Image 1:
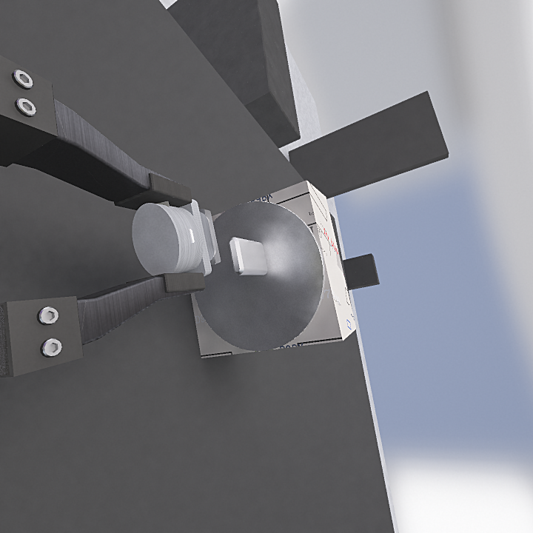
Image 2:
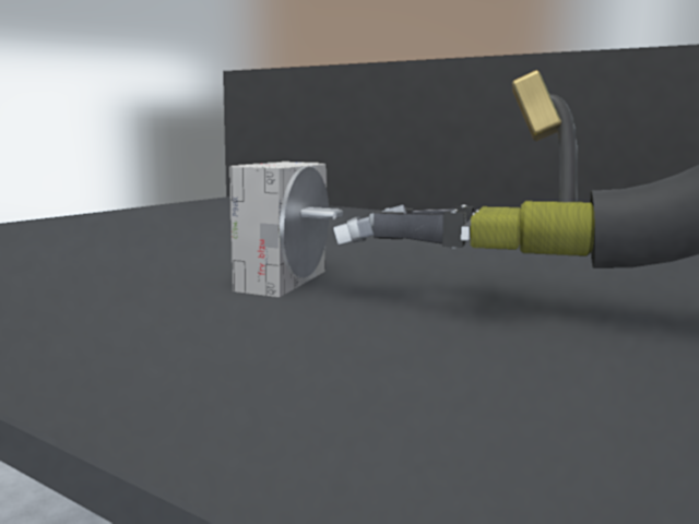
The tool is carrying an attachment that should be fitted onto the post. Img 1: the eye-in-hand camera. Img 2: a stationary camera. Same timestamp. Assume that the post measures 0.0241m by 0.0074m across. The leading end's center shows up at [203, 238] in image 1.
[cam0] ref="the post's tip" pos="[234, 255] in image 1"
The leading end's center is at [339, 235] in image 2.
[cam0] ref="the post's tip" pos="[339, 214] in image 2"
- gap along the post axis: 5.6 mm
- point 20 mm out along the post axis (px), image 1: [215, 253]

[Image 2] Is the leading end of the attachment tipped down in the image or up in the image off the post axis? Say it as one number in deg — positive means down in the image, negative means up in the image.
+20

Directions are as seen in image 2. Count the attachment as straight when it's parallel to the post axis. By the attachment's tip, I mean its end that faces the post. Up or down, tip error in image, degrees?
Down 20°
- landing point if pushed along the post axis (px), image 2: [333, 234]
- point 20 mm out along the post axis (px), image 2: [359, 215]
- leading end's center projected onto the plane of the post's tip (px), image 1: [208, 239]

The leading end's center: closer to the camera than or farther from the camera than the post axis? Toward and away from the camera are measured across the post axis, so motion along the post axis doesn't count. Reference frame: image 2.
closer
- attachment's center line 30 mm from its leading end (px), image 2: [370, 226]

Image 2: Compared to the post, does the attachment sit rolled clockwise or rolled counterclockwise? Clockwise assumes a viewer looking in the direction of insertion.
clockwise
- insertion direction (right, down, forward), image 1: [0.45, 0.03, 0.89]

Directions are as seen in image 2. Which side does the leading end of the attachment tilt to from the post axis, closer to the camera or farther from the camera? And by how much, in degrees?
closer, 9°

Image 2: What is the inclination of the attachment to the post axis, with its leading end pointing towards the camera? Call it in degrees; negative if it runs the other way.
+9

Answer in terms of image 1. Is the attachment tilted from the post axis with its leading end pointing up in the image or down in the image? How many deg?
up, 4°

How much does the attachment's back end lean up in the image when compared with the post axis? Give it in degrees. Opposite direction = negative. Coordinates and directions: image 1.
-4
